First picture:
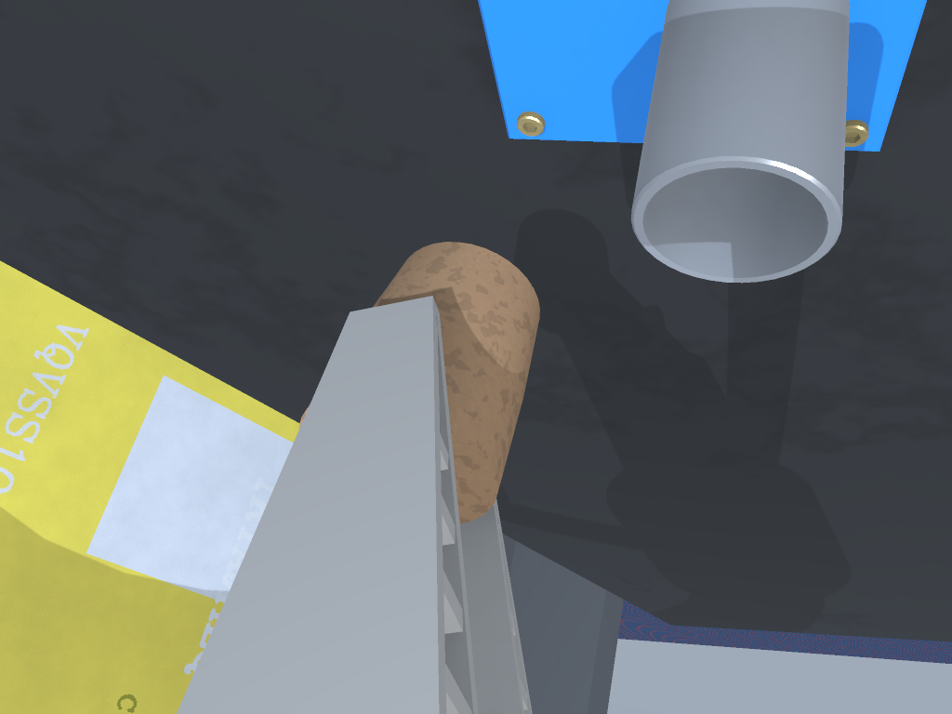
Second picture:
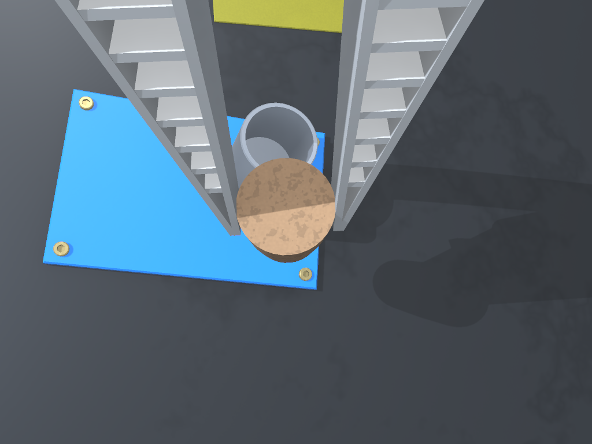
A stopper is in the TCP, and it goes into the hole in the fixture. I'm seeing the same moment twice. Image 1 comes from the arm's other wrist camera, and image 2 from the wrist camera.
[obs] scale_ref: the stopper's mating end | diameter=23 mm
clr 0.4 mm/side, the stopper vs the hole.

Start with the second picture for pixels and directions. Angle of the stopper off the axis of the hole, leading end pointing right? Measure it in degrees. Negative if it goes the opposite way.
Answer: +15.5

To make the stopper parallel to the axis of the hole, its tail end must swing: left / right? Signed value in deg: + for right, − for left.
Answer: +15.5

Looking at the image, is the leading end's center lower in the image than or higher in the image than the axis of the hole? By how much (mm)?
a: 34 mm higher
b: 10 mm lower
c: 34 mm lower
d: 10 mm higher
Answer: c

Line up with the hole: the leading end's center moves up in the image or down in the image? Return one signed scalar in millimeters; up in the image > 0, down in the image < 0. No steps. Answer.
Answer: +34
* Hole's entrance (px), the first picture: (732, 227)
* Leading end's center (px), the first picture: (468, 300)
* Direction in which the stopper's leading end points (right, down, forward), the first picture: [0.28, -0.71, 0.65]
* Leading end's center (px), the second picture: (286, 229)
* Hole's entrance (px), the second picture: (280, 139)
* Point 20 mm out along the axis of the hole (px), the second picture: (296, 116)
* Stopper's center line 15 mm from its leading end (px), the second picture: (286, 217)
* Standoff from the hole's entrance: 14 mm
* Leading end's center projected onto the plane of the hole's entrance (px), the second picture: (275, 237)
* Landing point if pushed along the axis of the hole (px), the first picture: (490, 216)
